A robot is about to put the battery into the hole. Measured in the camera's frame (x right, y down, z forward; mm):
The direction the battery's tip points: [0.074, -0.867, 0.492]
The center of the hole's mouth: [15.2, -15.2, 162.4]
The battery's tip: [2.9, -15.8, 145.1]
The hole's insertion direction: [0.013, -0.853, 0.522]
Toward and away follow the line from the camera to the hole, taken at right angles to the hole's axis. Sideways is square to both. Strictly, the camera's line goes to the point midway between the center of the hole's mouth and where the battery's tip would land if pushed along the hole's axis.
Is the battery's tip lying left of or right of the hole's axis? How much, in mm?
Left, 11.2 mm
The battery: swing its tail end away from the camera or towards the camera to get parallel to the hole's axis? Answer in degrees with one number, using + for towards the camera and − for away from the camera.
2
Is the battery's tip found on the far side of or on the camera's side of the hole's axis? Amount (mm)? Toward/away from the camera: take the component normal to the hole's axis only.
Camera's side, 15.8 mm
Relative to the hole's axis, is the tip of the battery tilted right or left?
Right
